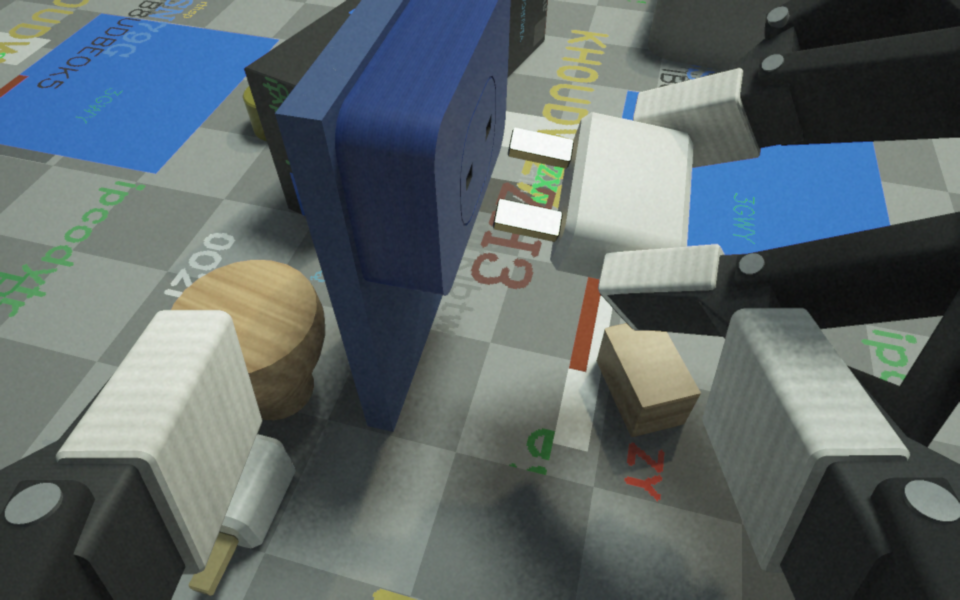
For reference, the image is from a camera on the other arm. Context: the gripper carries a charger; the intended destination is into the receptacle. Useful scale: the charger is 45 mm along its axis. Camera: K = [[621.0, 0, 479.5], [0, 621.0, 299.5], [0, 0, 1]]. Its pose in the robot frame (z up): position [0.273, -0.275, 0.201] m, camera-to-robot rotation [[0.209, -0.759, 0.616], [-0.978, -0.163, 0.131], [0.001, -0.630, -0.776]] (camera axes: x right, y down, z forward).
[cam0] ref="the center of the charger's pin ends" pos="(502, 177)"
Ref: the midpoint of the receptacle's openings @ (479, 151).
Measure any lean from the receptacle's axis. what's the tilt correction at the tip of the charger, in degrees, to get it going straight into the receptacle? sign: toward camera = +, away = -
-9°

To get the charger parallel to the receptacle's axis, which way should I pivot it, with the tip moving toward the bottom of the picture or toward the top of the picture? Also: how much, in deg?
Down, 3°

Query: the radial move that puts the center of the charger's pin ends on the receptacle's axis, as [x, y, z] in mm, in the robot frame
[12.1, -0.3, -2.6]

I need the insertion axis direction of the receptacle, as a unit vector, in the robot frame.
[0.03, 1.00, 0.00]

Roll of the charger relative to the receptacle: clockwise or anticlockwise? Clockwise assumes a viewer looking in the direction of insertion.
Anticlockwise

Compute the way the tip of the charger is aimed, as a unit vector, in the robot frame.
[-0.06, 0.99, 0.14]

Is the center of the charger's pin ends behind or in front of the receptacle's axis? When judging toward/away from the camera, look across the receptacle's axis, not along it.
In front

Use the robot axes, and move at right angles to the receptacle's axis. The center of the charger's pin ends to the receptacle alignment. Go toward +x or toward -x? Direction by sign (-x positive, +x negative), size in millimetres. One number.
-12

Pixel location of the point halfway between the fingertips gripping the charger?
(636, 209)

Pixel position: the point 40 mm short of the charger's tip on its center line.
(655, 209)

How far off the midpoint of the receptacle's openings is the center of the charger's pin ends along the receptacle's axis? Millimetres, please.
9 mm

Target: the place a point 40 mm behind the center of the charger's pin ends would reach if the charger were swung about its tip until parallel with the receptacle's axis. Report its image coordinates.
(662, 202)

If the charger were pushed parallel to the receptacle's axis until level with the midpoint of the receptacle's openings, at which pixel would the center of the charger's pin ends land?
(468, 171)

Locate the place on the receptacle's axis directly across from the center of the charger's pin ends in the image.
(511, 156)
